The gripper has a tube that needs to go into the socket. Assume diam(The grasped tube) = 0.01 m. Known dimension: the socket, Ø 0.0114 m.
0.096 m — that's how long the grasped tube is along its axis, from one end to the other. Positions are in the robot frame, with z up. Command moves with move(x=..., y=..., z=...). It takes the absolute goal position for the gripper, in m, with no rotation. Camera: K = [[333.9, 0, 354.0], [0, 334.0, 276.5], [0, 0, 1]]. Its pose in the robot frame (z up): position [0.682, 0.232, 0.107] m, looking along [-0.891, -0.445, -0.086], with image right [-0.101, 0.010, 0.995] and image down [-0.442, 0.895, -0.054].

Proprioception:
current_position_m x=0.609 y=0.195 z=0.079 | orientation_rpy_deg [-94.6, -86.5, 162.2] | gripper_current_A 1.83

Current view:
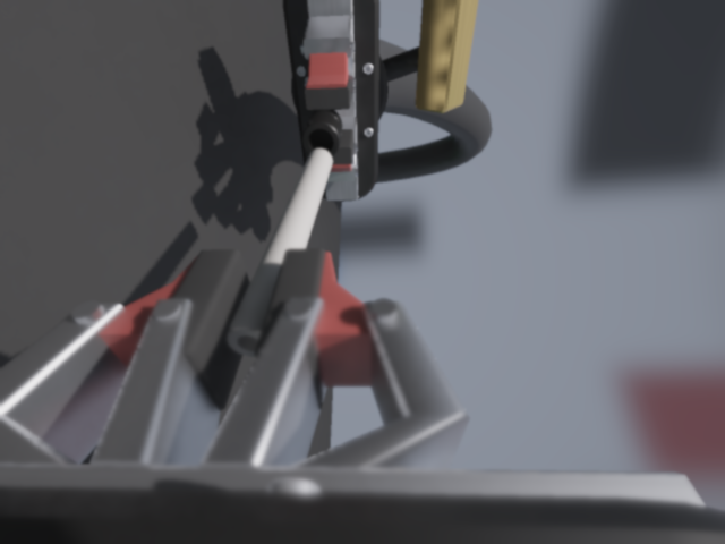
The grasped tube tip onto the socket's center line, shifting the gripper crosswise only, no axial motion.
move(x=0.613, y=0.193, z=0.079)

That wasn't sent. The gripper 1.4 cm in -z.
move(x=0.609, y=0.195, z=0.065)
